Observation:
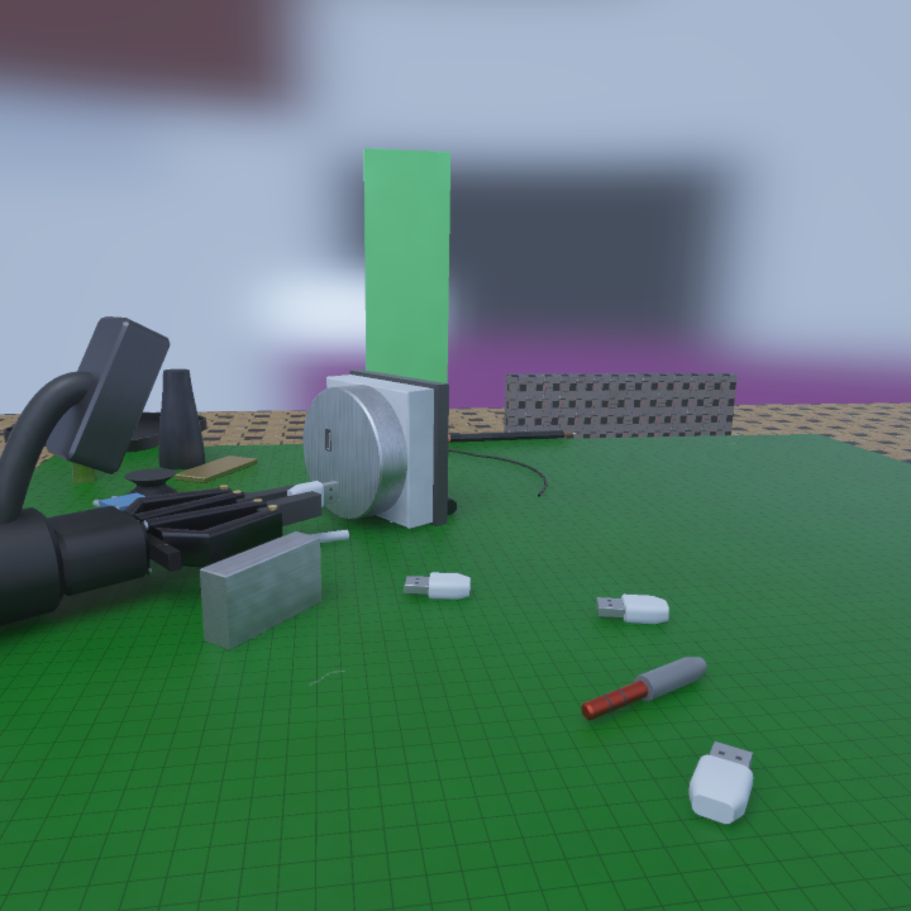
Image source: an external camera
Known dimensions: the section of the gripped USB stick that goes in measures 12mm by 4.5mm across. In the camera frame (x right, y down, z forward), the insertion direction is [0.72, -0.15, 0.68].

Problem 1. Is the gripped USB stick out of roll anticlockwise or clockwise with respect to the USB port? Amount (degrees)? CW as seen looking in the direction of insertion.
Unclear from this view: somewhere between 14 degrees clockwise and 15 degrees anticlockwise. I'd look again from closer, or from another side.

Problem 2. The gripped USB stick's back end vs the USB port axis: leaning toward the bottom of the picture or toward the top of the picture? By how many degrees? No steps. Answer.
0 degrees

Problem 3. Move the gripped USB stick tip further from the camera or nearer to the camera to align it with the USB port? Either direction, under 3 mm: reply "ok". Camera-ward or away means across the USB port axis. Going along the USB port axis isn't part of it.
further

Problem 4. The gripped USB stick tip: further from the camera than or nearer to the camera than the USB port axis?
nearer

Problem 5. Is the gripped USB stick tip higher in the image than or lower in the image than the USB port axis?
lower

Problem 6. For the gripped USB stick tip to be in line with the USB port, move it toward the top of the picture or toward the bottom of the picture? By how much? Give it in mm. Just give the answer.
31.9 mm up

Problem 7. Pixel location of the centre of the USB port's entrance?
[328, 440]

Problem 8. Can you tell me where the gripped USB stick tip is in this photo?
[336, 491]

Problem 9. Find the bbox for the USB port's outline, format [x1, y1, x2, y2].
[325, 430, 330, 450]

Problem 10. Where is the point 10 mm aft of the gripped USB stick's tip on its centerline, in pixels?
[322, 494]

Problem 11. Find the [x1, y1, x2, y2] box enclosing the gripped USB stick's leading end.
[334, 480, 339, 501]

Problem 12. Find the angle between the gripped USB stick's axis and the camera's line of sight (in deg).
58

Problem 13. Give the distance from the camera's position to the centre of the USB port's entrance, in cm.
49.3 cm

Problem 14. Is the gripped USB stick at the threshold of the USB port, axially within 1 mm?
no

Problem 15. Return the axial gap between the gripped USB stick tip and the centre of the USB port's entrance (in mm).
15.0

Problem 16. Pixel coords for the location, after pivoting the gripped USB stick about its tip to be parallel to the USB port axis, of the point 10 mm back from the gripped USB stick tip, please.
[322, 494]

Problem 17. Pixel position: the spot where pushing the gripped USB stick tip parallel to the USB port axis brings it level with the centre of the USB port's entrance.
[356, 486]
